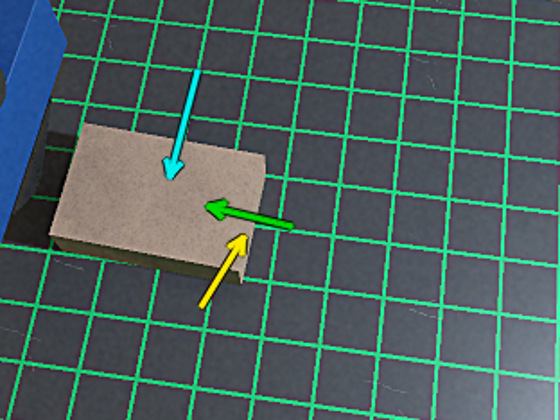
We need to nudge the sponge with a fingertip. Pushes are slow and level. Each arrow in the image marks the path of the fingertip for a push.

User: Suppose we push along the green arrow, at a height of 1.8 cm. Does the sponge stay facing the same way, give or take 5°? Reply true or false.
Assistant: true
